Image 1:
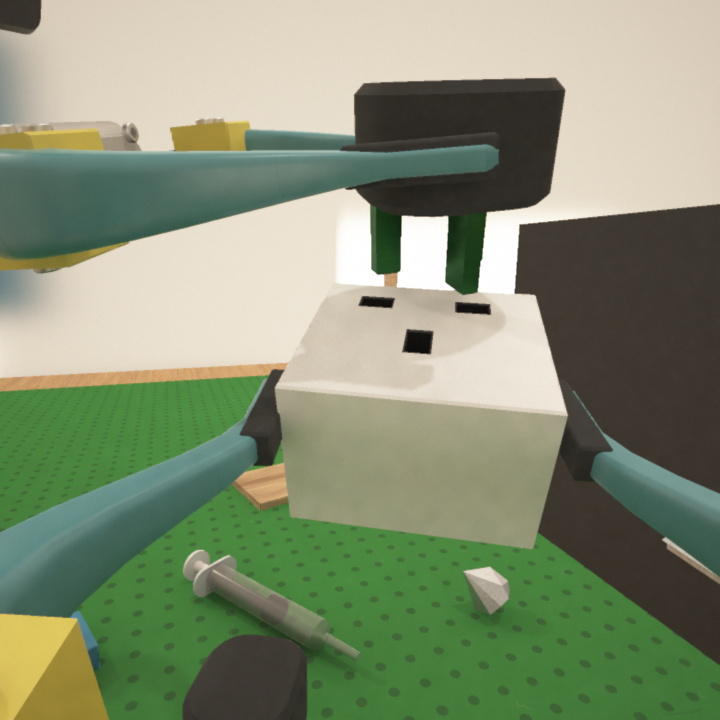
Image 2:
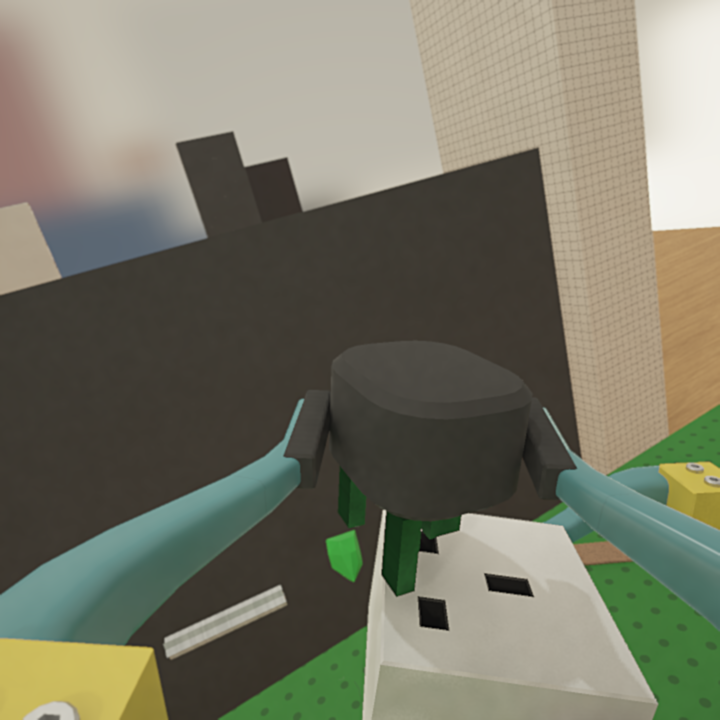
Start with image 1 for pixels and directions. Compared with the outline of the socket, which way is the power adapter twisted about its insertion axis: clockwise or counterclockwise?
It's twisted counterclockwise.
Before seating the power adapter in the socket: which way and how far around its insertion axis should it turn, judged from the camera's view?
clockwise 28.5°
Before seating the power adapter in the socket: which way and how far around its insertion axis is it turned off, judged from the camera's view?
counterclockwise 28.5°
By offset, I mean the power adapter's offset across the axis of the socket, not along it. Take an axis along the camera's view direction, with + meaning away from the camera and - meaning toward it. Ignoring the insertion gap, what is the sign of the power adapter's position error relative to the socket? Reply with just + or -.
+
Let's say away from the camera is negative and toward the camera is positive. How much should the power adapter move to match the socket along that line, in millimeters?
+13.8 mm
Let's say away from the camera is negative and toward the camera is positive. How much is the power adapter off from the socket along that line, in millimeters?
-13.8 mm
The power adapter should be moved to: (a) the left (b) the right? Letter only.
a
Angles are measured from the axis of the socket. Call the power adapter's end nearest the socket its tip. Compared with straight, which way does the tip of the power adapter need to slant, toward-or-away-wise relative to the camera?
Away from the camera
